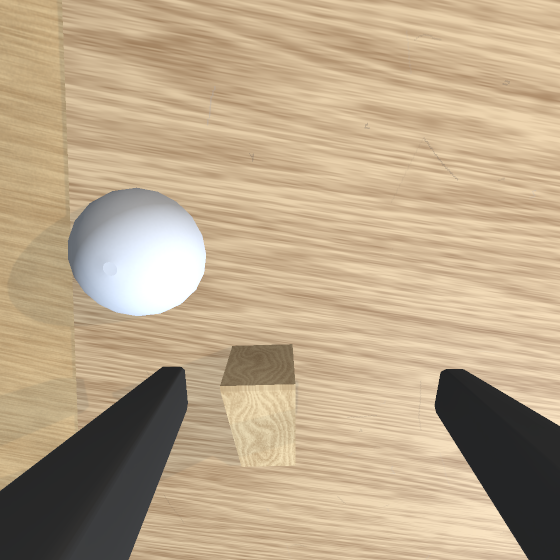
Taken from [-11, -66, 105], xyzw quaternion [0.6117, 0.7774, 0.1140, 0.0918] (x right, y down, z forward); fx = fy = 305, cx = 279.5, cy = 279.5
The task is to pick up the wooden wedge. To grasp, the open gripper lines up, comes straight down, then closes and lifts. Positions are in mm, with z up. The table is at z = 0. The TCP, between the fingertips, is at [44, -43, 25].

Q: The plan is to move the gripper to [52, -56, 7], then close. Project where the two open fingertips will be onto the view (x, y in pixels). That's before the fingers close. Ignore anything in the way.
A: [163, 368] and [373, 370]

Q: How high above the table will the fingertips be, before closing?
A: 7 mm

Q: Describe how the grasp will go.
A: It's held firmly, and lifts cleanly.

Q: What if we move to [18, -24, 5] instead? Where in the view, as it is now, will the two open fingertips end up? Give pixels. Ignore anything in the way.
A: [268, 301] and [488, 303]

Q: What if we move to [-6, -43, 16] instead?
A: [220, 226] and [488, 228]

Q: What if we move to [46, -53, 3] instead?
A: [174, 351] and [380, 353]

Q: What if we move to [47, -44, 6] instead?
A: [197, 363] and [406, 365]
